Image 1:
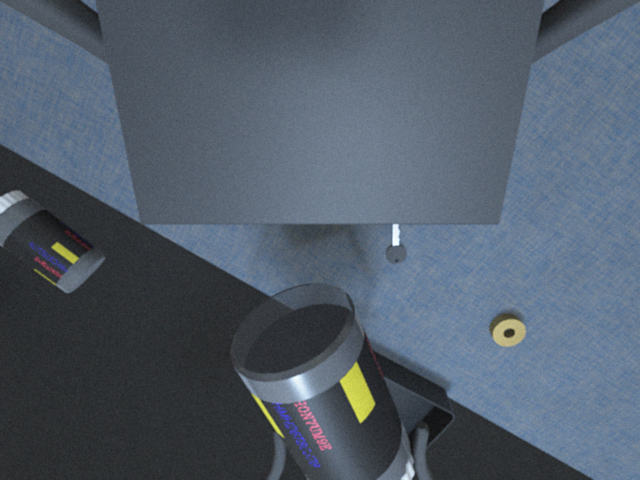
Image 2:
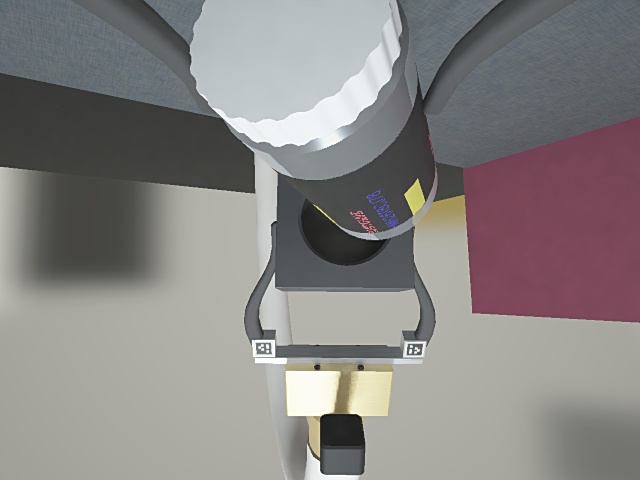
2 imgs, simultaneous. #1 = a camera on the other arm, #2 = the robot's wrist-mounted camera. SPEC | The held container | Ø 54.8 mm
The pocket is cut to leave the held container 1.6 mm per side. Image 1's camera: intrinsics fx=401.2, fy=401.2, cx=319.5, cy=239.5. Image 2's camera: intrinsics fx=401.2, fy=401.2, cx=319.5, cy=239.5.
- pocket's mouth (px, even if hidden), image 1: [316, 174]
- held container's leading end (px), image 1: [289, 323]
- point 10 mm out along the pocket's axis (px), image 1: [316, 202]
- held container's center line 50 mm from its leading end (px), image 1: [330, 400]
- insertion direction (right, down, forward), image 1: [0.00, -0.91, -0.42]
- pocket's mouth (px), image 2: [346, 217]
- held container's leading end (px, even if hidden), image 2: [378, 185]
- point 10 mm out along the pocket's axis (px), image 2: [347, 213]
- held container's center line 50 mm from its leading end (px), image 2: [349, 136]
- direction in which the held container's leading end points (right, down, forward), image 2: [0.34, 0.23, 0.91]
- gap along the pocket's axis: 63 mm
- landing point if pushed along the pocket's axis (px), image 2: [364, 215]
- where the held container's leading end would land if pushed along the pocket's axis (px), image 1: [284, 173]
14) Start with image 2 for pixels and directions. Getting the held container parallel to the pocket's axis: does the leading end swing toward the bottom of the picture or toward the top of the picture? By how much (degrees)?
up, 4.5°
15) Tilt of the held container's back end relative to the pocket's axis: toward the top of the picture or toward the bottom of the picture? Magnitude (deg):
up, 4.5°
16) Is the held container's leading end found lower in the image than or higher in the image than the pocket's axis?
higher
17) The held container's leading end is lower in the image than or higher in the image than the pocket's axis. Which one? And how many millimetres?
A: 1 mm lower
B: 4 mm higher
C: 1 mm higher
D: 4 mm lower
C
